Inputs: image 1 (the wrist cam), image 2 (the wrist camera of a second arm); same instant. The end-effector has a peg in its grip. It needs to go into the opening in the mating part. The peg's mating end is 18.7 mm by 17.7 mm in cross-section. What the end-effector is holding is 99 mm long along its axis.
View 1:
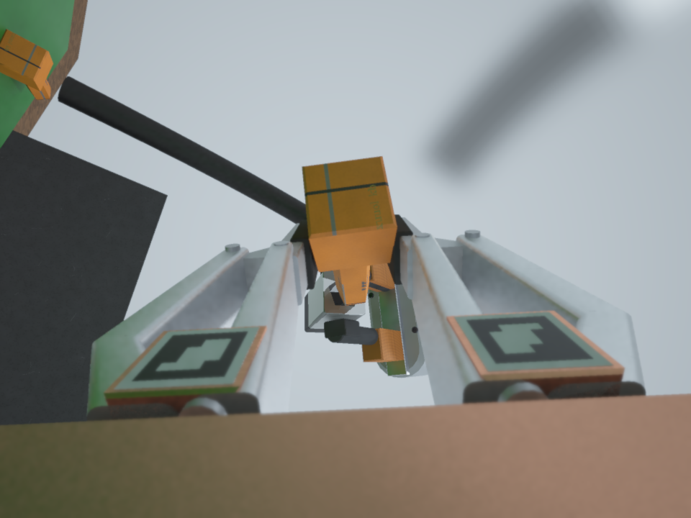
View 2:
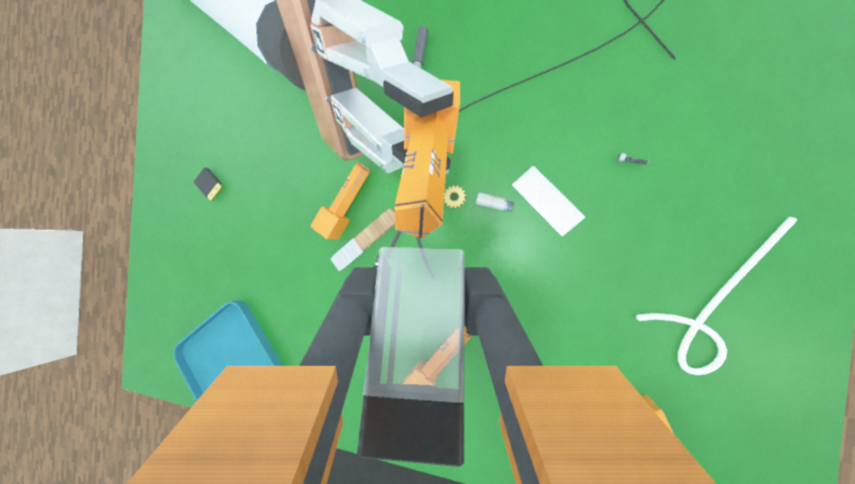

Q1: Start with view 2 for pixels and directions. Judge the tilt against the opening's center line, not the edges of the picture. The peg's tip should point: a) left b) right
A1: b

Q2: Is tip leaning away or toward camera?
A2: toward

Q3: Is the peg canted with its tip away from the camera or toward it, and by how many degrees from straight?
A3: Tip toward the camera, 20°

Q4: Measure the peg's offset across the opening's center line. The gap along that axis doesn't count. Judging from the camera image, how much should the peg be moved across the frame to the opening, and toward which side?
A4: 3.7 mm toward the right

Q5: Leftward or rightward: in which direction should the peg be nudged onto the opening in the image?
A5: Rightward
